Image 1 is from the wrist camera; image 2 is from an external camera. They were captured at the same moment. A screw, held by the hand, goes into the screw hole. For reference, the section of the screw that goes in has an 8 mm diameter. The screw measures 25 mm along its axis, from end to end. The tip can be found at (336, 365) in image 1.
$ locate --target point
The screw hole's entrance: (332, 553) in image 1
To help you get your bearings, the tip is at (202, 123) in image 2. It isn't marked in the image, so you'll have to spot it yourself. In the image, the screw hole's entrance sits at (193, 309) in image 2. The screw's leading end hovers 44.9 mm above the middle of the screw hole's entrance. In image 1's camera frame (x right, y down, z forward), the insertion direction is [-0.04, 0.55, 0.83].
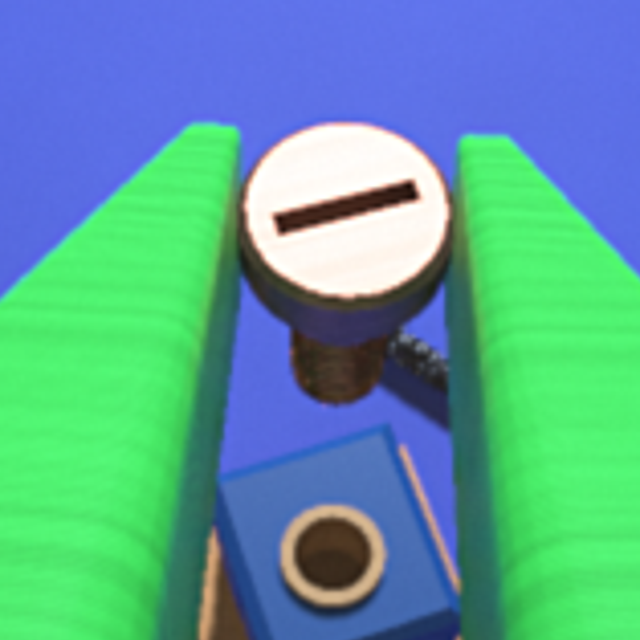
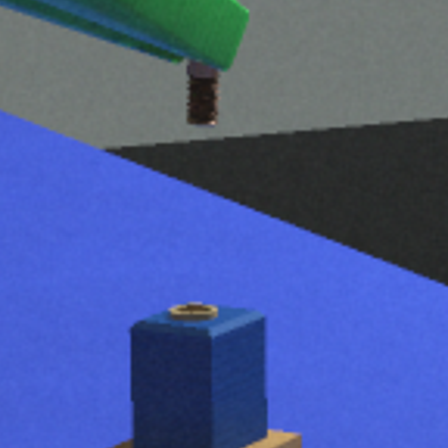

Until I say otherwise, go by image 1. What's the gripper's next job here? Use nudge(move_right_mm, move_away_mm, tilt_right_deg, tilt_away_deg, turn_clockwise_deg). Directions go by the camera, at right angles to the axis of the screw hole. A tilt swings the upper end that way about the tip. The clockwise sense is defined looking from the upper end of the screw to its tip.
nudge(0.5, -4.0, 0, -3, 0)
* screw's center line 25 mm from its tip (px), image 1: (346, 208)
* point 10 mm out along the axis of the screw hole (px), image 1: (334, 528)
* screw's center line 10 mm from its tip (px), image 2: (203, 82)
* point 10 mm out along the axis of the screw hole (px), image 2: (192, 268)
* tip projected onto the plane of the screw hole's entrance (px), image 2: (205, 306)
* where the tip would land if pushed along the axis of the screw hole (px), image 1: (329, 519)
